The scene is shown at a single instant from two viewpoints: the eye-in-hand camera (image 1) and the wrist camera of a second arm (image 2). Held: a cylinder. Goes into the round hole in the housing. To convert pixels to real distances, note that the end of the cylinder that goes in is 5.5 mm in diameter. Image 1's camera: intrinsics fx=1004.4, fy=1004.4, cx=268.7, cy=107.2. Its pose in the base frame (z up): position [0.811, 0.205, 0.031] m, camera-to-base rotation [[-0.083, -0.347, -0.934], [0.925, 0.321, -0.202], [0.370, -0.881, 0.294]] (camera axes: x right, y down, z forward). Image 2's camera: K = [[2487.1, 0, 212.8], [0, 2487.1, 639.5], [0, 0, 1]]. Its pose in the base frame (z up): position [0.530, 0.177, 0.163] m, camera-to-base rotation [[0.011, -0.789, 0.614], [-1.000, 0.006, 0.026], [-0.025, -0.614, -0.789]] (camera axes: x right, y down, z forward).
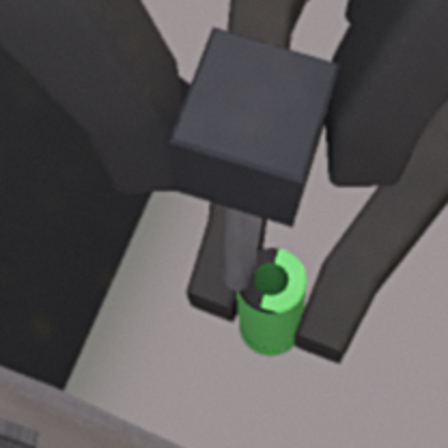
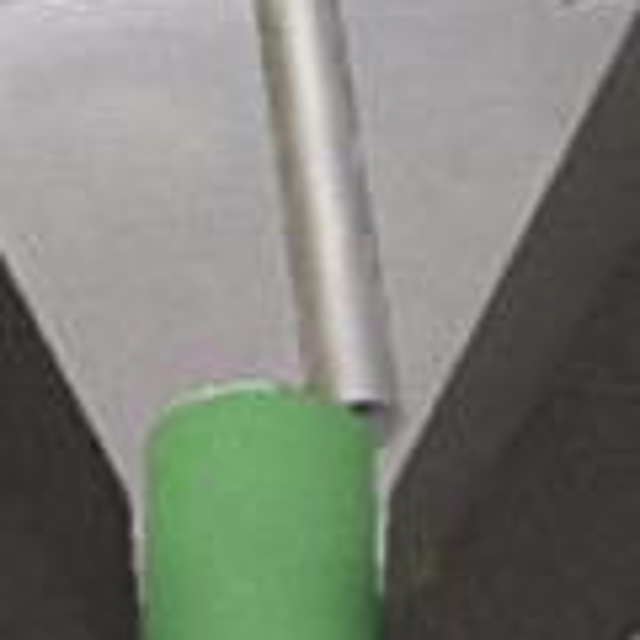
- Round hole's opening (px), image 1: (271, 279)
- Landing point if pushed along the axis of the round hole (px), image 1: (238, 280)
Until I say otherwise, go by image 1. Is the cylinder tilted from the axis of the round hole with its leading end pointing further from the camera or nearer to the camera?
Further
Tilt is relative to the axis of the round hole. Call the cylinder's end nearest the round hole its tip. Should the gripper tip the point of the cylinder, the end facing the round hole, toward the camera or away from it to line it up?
Toward the camera
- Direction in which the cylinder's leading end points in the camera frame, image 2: [0.09, 0.86, -0.50]
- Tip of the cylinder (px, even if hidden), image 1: (237, 276)
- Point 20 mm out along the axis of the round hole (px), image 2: (259, 148)
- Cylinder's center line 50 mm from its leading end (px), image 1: (248, 175)
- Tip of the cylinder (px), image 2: (358, 436)
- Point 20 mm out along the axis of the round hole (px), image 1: (272, 232)
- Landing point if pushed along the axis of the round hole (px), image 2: (358, 461)
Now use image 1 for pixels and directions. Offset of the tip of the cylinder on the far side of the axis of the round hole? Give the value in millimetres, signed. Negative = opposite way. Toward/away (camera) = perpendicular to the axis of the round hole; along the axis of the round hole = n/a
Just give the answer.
-0.1
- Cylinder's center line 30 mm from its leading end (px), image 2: (303, 49)
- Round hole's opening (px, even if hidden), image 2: (260, 440)
